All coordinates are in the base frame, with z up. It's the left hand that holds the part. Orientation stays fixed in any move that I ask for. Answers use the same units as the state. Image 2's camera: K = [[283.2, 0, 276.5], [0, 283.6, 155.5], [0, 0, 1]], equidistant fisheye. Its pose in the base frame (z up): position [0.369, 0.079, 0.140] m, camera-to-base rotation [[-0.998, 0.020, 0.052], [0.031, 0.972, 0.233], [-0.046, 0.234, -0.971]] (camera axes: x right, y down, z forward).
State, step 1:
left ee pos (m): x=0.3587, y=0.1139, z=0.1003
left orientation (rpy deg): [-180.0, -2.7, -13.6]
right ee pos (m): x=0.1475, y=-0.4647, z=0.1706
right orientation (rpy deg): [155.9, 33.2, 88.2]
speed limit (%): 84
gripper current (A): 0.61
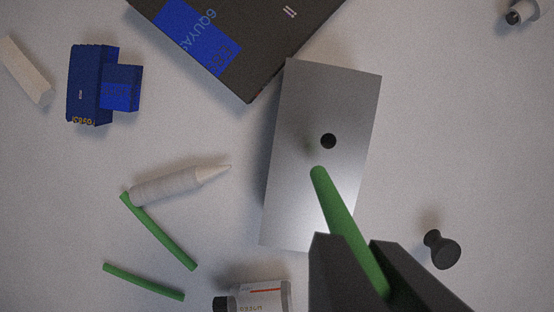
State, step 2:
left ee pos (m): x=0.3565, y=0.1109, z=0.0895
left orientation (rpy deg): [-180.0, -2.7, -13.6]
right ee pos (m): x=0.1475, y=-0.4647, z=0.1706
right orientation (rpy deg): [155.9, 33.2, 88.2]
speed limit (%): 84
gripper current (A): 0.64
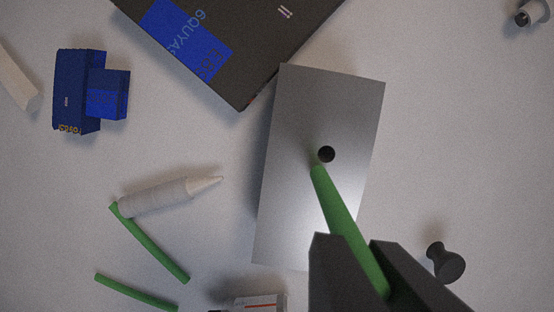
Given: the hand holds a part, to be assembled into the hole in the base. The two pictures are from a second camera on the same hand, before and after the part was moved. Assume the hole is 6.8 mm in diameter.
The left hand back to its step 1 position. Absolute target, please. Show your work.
Now at x=0.3565, y=0.1109, z=0.0895
Move by x=0.0022, y=0.0030, z=0.0108
x: 0.3565 + 0.0022 = 0.3587
y: 0.1109 + 0.0030 = 0.1139
z: 0.0895 + 0.0108 = 0.1003
Answer: x=0.3587, y=0.1139, z=0.1003
